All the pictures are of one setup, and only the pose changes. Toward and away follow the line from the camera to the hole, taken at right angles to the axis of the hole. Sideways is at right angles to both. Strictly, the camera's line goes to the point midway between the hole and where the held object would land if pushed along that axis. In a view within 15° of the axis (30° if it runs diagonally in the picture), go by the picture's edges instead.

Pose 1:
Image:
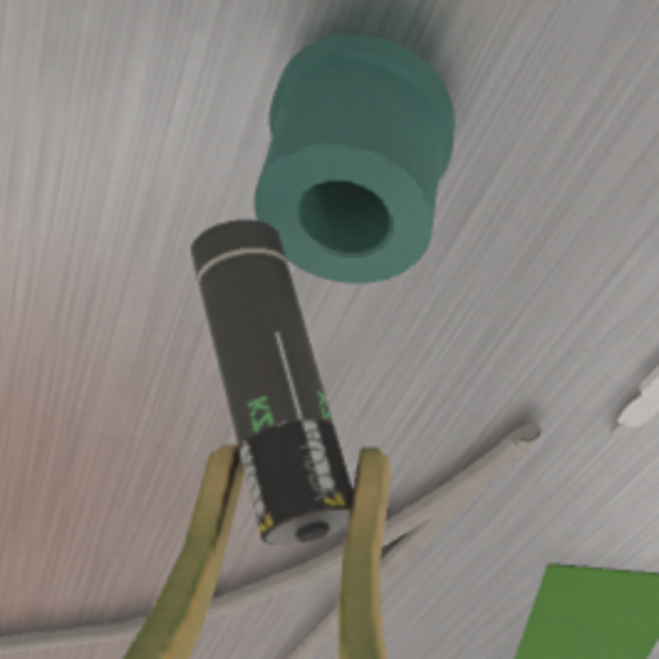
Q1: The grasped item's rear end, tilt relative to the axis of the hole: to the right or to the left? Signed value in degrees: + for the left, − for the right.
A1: -25
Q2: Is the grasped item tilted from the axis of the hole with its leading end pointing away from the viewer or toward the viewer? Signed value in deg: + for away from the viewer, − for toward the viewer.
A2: -10
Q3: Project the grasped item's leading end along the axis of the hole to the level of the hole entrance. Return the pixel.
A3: (245, 215)
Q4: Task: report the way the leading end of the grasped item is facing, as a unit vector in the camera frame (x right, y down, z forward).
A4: [-0.33, -0.88, 0.35]
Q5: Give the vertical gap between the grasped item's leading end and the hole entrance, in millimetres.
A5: 7 mm

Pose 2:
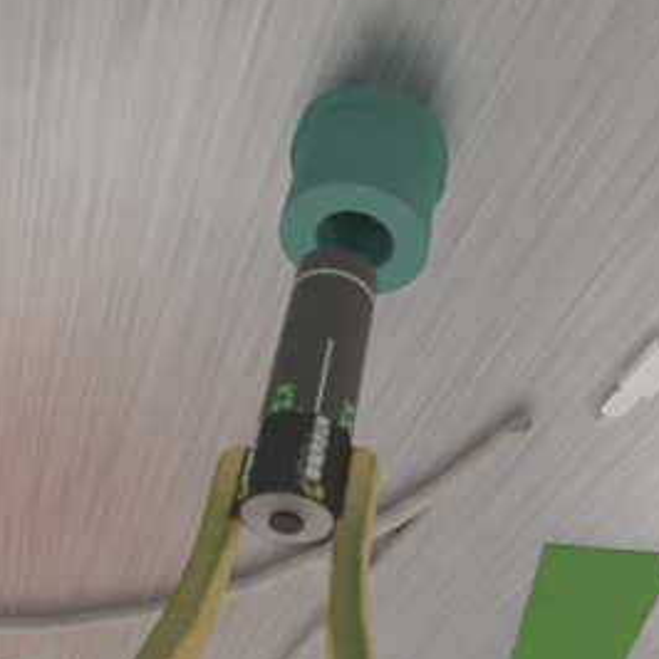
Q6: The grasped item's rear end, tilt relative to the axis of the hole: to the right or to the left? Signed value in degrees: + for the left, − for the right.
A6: 0
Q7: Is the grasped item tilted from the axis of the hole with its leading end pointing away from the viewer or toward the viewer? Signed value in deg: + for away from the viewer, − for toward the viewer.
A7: 0
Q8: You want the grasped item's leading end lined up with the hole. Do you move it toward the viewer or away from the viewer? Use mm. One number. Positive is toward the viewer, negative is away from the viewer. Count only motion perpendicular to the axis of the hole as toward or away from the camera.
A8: -12
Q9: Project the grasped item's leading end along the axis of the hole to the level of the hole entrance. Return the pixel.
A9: (354, 196)
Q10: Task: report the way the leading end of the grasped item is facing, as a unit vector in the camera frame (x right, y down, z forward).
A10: [0.00, -0.76, 0.64]
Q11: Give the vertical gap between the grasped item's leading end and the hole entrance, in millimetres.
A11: 22 mm

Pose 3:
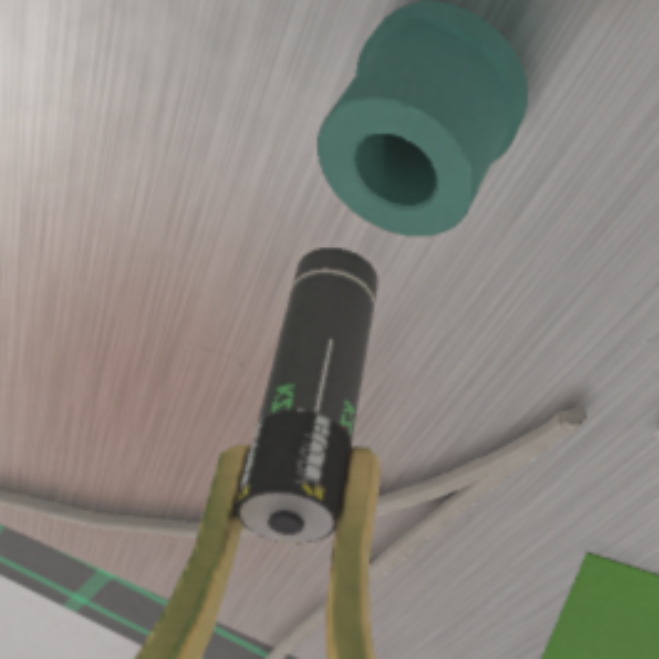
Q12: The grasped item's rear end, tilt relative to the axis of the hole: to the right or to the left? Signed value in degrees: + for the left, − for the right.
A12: -12
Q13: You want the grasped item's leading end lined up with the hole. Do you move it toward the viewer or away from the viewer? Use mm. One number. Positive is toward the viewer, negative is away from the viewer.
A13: 10
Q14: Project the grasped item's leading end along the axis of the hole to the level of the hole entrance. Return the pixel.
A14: (377, 208)
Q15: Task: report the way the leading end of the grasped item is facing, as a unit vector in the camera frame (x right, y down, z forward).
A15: [0.00, -0.76, 0.64]
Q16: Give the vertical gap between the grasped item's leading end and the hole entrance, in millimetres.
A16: 20 mm

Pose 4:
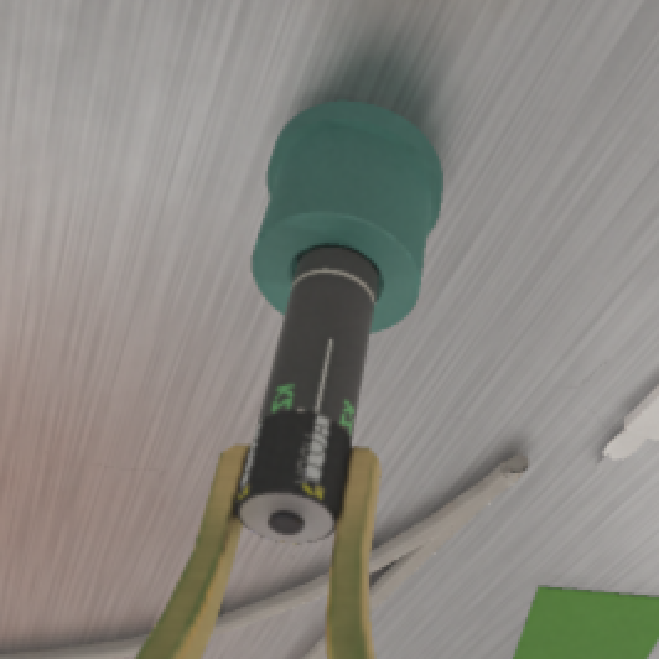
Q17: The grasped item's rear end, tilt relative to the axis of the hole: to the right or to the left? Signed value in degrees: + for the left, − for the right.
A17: 0
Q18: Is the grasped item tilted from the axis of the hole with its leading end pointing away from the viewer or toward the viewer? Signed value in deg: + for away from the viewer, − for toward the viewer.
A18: 0
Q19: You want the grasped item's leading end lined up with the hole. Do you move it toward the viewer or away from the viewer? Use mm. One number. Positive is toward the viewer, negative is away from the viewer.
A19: -3
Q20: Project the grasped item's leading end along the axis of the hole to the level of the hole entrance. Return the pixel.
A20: (339, 269)
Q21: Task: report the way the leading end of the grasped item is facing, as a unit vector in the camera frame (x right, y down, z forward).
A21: [0.00, -0.76, 0.64]
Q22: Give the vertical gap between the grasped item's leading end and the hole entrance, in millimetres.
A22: 2 mm
